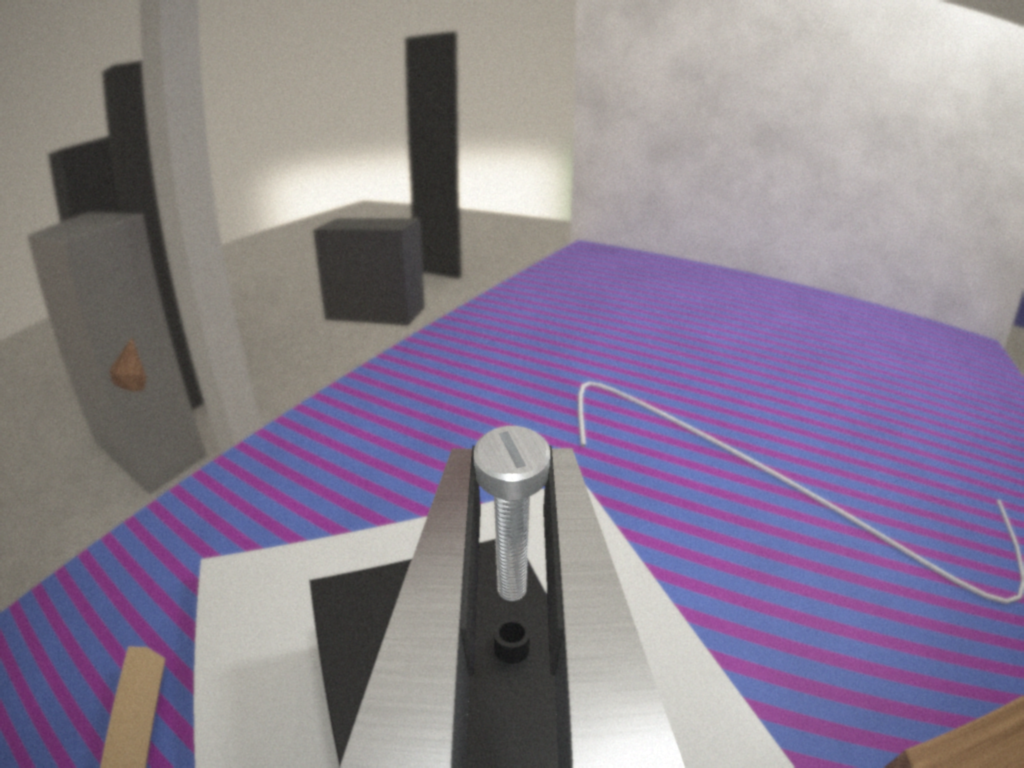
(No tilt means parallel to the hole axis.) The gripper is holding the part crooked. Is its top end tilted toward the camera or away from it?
toward
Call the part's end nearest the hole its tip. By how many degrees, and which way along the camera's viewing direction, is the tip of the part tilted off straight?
9° away from the camera
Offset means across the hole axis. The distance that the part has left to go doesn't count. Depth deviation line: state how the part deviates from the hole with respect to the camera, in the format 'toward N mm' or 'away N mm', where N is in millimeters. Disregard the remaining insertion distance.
toward 12 mm
